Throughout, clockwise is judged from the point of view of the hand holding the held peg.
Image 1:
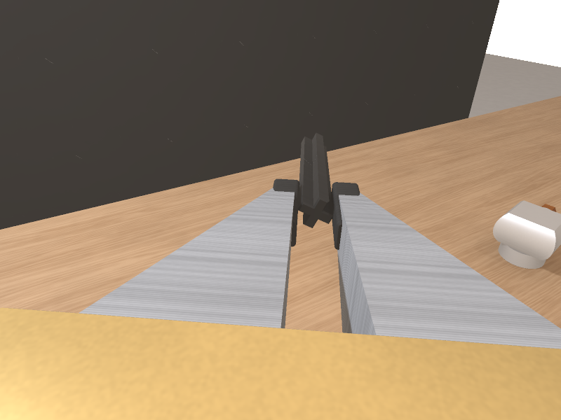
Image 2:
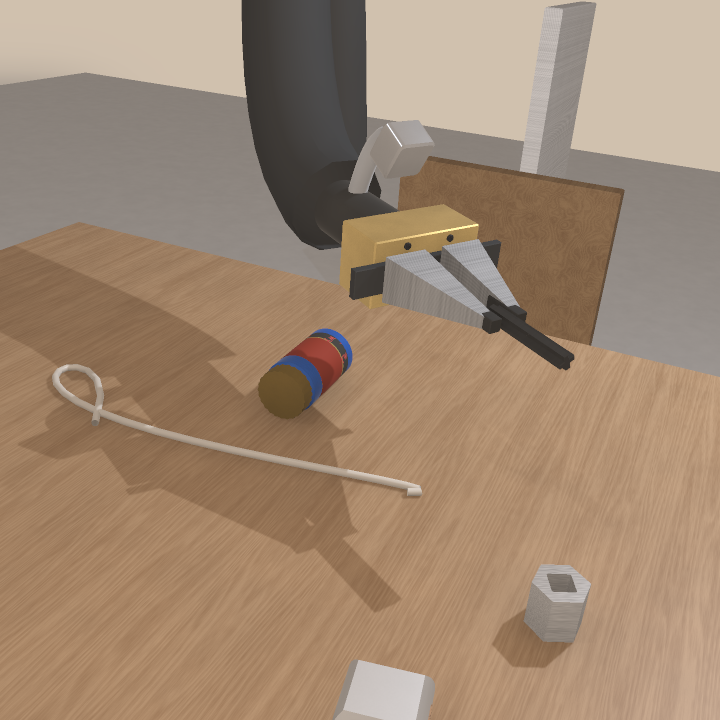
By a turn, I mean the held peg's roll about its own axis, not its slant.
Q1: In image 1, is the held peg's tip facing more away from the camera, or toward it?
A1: away
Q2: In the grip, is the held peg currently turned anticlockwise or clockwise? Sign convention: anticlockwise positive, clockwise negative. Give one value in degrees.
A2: -24
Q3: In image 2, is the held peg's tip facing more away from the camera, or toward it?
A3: toward
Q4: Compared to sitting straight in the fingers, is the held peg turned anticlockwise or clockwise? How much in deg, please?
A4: clockwise, 24°
